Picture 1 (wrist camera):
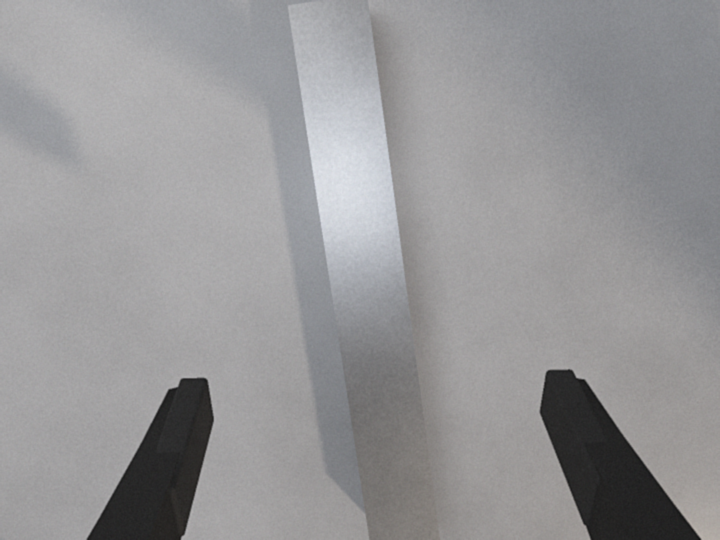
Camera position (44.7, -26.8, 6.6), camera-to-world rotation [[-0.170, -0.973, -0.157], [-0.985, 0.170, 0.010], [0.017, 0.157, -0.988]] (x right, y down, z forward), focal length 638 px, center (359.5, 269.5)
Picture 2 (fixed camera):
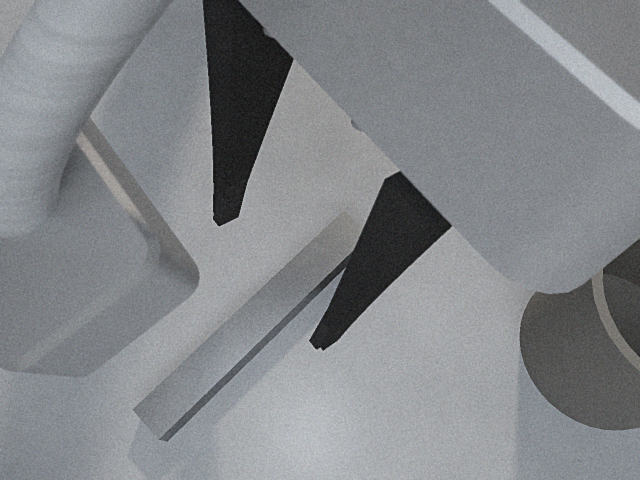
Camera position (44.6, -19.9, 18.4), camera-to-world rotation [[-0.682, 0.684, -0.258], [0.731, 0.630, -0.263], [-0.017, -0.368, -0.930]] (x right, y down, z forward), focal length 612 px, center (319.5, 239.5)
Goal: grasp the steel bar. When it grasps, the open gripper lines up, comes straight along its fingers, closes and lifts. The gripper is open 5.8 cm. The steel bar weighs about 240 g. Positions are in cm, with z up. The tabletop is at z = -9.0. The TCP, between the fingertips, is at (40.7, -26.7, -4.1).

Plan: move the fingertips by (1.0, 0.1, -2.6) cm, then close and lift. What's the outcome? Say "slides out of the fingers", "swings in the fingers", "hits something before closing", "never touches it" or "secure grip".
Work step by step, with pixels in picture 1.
Open fingertips: (221, 314) and (493, 308)
Their height above the table: 2.3 cm
Way in: clear.
Between the pads: nothing. They close 0.8 cm short of it.
Answer: never touches it
